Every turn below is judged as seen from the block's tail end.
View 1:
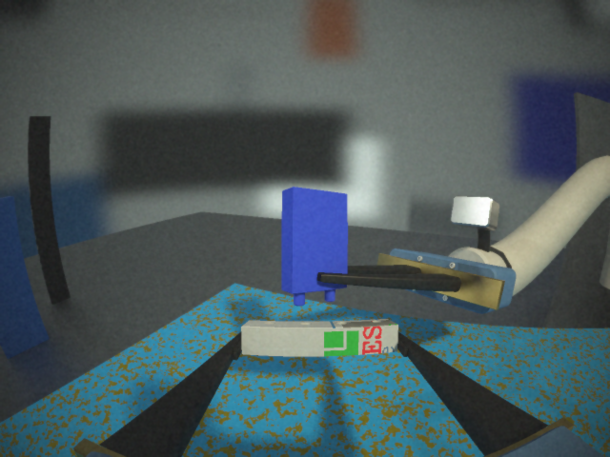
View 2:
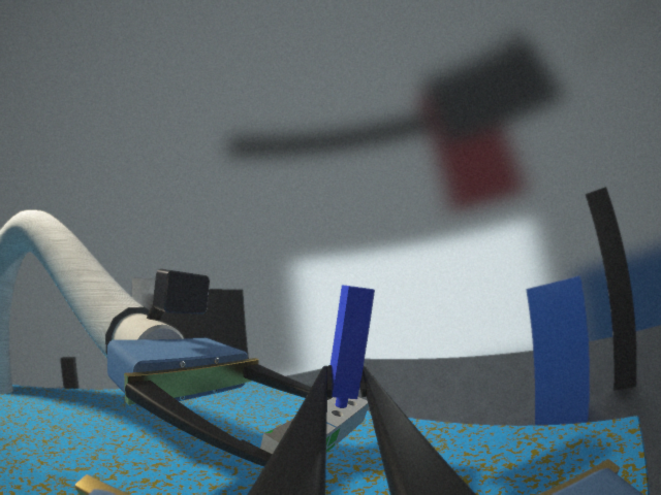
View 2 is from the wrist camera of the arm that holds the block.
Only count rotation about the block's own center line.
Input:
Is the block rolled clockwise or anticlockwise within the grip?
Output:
anticlockwise
